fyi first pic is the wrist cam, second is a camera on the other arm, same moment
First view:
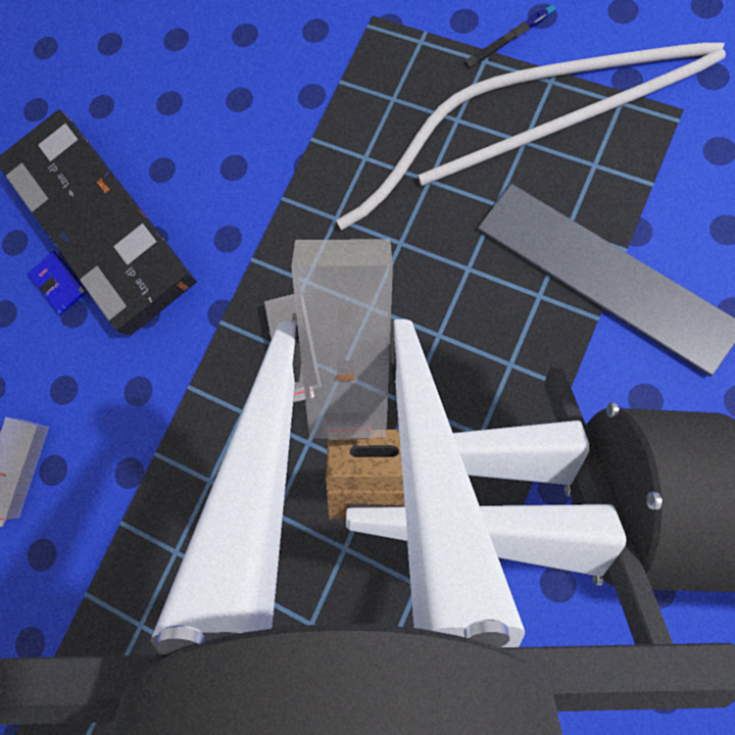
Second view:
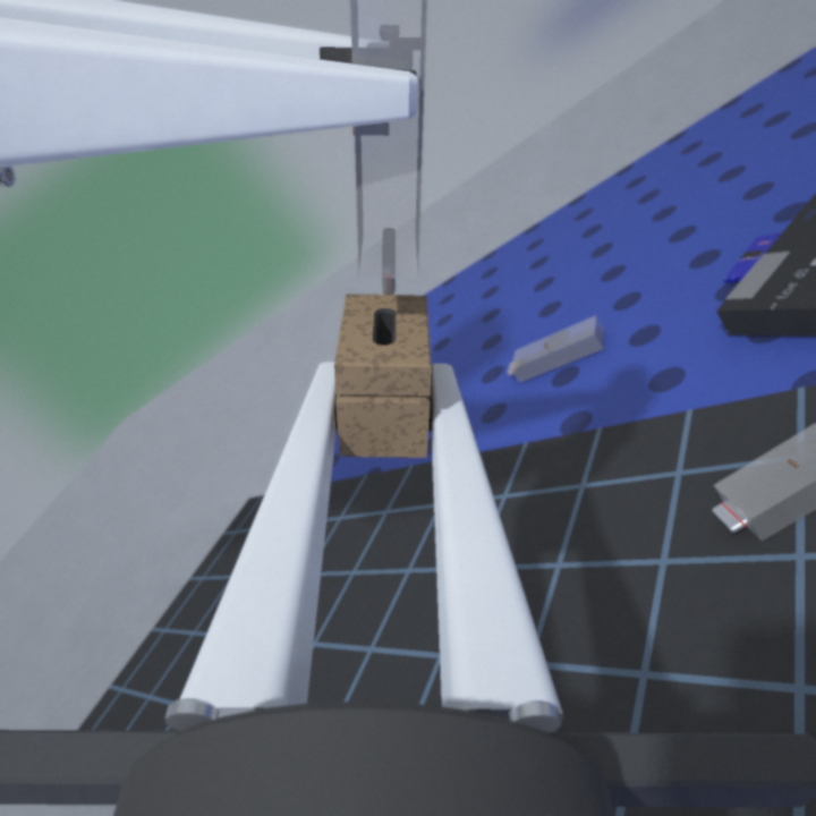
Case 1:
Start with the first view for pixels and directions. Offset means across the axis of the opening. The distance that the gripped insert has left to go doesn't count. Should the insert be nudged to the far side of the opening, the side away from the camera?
No
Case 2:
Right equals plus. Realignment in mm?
8 mm
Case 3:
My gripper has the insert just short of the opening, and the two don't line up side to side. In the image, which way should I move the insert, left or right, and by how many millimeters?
Right, 8 mm
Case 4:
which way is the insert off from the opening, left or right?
left
